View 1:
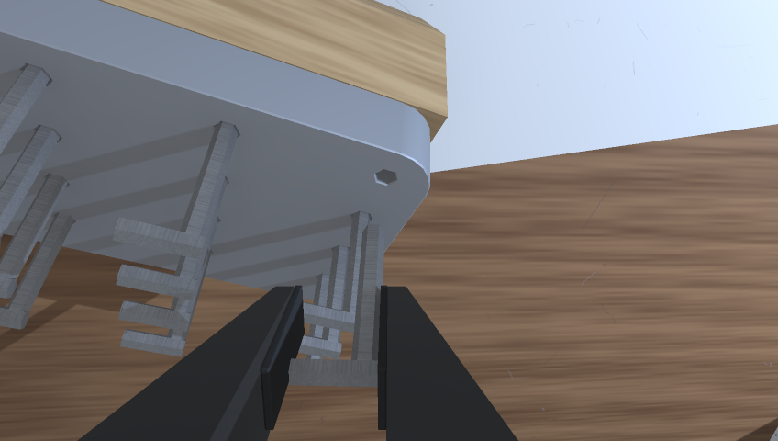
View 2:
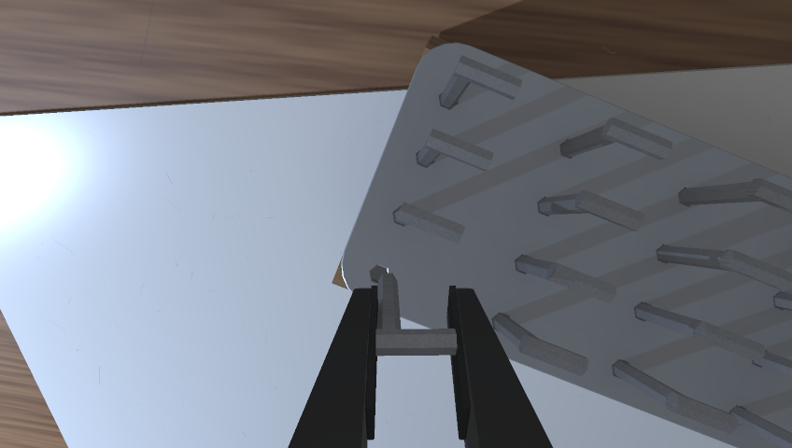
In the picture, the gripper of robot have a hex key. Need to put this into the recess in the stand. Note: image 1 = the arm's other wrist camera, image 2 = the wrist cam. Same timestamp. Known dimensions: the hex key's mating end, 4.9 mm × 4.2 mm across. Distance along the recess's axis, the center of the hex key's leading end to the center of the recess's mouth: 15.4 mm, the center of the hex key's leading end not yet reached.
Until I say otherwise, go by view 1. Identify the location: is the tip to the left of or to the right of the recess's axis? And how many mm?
1.9 mm left
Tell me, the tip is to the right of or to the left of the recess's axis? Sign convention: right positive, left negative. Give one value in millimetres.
-1.9
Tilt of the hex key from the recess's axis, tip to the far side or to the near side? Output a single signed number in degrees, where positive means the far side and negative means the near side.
13
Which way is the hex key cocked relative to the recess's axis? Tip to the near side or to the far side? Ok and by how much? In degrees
13 deg to the far side
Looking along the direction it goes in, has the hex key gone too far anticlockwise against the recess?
Yes
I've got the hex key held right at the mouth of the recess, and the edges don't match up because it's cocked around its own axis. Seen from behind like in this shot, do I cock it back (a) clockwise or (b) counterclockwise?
a
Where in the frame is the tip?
(373, 230)
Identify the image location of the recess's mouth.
(385, 177)
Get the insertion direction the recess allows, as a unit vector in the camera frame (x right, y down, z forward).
[0.04, -0.81, 0.59]
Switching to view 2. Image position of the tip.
(387, 280)
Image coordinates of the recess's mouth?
(379, 274)
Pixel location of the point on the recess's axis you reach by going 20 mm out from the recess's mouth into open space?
(380, 282)
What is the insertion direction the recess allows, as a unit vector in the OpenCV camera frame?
[-0.04, 0.00, 1.00]
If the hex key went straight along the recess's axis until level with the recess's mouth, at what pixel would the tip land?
(386, 274)
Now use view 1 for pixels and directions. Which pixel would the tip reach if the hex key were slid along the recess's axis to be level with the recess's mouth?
(377, 177)
